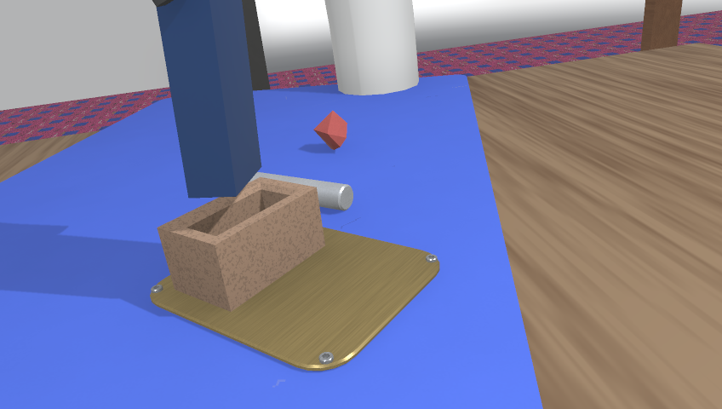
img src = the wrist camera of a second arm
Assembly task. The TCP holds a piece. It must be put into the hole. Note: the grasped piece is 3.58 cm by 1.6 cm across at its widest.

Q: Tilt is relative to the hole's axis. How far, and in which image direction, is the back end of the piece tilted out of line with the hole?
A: 4.0° to the right
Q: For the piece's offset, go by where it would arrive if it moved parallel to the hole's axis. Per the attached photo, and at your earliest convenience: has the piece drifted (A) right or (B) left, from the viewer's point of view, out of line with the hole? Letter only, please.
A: B
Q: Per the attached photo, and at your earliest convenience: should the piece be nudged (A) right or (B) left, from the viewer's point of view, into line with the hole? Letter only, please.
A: A
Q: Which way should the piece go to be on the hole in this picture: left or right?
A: right
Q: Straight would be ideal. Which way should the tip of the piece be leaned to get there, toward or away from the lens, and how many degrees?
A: Away from the lens, 3.5°
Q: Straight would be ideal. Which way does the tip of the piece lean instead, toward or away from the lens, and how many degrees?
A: Toward the lens, 3.5°
